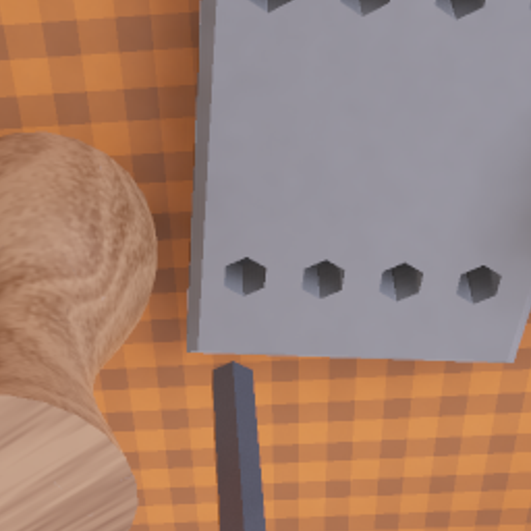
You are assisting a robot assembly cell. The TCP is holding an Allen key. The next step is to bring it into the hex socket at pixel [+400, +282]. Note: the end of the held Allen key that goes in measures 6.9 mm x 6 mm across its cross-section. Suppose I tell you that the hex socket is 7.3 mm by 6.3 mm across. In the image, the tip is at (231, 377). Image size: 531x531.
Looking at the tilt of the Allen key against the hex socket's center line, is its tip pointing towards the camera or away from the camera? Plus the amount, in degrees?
Towards, 1°

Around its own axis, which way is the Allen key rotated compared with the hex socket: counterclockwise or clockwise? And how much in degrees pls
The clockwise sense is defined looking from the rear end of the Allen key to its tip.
Counterclockwise, 2°

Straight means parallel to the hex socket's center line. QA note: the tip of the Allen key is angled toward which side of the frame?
Left

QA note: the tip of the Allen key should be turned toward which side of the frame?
Right

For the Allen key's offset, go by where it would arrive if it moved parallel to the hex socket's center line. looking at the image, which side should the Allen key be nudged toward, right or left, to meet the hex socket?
right

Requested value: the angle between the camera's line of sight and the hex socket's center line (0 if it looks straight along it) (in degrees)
37°

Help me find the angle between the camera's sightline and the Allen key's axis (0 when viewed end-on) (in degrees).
41°

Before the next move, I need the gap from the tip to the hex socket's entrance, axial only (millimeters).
18 mm

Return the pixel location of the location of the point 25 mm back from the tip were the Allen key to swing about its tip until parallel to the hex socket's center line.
(234, 499)

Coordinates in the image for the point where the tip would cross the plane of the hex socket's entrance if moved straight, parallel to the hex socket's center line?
(230, 300)
